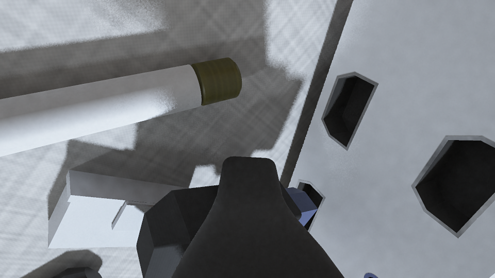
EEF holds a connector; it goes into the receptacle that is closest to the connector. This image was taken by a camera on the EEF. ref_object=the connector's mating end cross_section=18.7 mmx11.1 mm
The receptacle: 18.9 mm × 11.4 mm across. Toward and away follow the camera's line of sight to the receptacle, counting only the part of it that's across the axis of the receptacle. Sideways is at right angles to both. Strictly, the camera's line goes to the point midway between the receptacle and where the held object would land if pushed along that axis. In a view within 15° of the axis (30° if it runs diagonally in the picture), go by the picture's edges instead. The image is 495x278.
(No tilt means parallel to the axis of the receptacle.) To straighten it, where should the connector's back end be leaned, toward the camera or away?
It should be leaned away from the camera.

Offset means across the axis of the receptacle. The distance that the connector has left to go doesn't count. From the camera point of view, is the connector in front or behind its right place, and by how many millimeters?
In front, 6 mm

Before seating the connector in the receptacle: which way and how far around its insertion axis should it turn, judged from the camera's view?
counterclockwise 7°

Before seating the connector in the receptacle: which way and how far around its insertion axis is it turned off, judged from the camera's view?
clockwise 7°

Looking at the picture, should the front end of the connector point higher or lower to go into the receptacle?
higher

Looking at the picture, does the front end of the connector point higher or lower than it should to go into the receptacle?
lower

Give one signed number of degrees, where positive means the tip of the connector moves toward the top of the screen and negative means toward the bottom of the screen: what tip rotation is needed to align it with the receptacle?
5

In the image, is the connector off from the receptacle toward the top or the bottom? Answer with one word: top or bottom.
bottom
